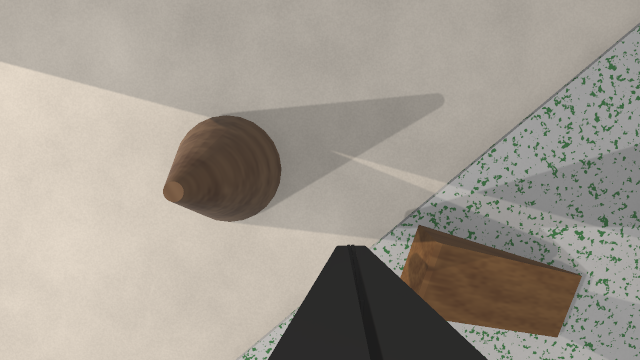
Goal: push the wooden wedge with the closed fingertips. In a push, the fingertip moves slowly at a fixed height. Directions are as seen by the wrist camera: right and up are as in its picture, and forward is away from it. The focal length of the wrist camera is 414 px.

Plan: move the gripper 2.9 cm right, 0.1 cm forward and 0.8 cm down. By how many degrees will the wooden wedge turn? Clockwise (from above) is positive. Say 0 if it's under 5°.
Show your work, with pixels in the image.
The push goes from [350, 250] to [432, 272].
In the image, it goes mostly right.
The center of mass is at [474, 281]. Projected to the push's height, it's at [484, 291].
The push's line passes through the center of mass.
Pushing right, through the center of mass, slides it with almost no turn.
Answer: 0

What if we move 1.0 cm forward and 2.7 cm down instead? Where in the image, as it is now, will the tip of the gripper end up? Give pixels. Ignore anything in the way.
[348, 319]

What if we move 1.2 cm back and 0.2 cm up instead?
[353, 249]

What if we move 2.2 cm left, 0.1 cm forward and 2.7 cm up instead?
[286, 171]

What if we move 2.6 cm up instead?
[349, 176]
